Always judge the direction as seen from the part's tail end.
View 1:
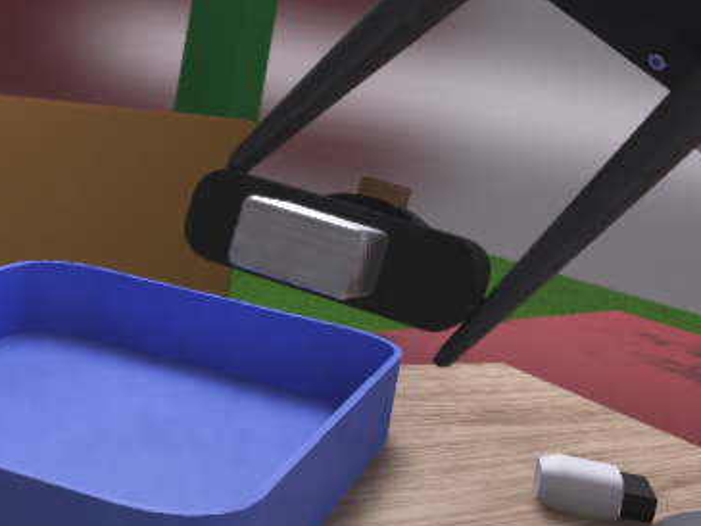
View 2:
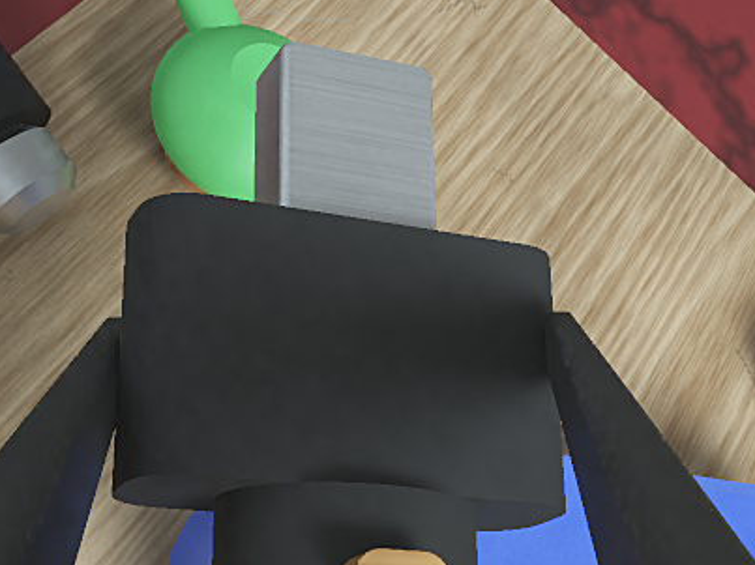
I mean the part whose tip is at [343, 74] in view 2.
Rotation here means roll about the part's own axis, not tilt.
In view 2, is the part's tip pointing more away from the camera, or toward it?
Away

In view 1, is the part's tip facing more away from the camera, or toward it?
Toward

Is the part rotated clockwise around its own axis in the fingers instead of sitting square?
Yes

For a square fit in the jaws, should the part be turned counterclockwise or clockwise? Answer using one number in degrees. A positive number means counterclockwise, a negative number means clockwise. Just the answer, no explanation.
23
